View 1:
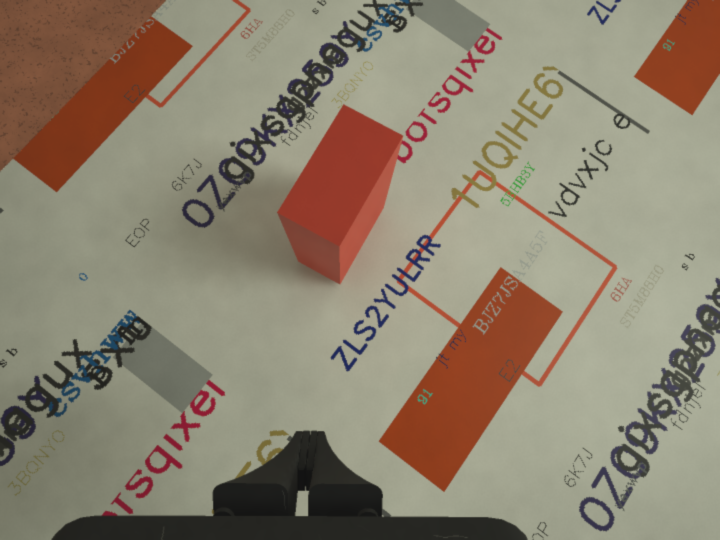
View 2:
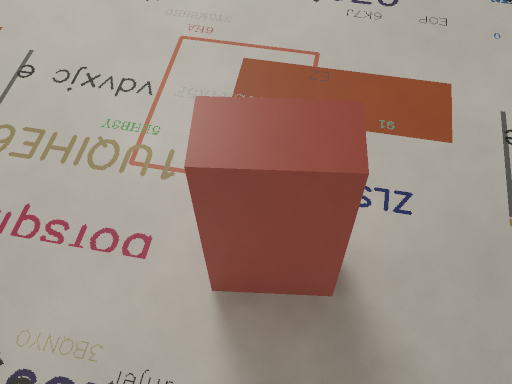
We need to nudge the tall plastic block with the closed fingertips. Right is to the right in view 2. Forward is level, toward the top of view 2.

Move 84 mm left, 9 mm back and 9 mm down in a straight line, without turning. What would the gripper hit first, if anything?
Nothing
